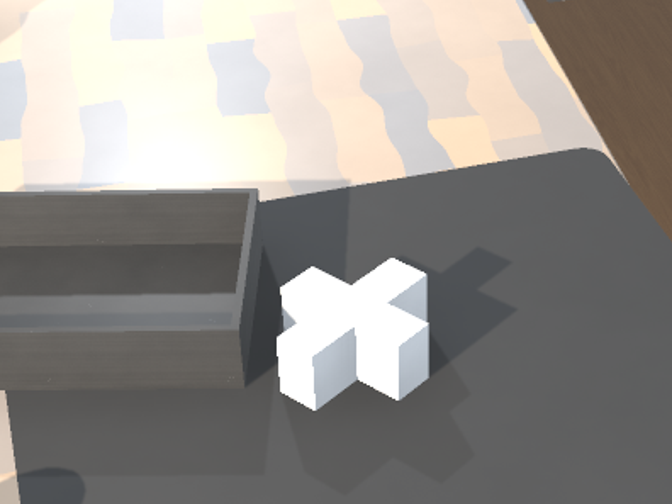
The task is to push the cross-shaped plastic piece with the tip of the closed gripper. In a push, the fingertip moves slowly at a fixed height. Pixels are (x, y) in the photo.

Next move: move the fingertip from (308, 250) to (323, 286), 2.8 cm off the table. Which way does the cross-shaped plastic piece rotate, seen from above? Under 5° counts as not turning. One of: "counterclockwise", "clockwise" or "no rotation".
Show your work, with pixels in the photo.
In the photo, it goes mostly down.
The center of mass is at (354, 332). Projected to the push's height, it's at (353, 312).
The push's line passes left of the center of mass.
Pushing down, left of the center of mass, turns it counterclockwise.
Answer: counterclockwise
